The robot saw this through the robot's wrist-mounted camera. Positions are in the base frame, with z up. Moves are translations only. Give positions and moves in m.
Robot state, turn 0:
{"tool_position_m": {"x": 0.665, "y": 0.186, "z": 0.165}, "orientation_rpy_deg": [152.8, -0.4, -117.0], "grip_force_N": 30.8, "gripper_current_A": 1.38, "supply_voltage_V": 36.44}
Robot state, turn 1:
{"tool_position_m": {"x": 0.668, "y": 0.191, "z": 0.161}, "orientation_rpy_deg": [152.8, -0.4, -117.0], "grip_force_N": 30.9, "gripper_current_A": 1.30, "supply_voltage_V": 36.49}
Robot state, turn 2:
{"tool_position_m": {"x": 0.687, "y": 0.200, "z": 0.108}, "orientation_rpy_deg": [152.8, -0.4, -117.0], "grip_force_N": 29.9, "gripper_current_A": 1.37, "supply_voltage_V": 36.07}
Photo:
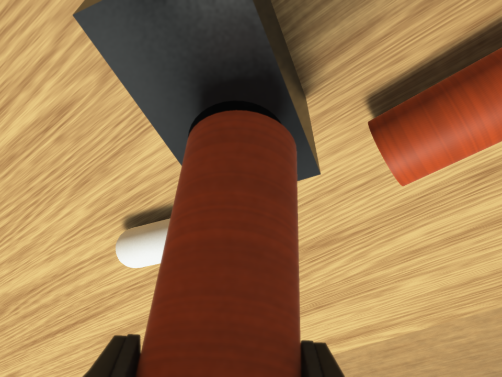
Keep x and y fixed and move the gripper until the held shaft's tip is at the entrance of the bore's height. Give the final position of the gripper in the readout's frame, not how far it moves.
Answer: {"x": 0.687, "y": 0.200, "z": 0.095}
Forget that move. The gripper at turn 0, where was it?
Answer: {"x": 0.665, "y": 0.186, "z": 0.165}
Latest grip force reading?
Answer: 29.9 N
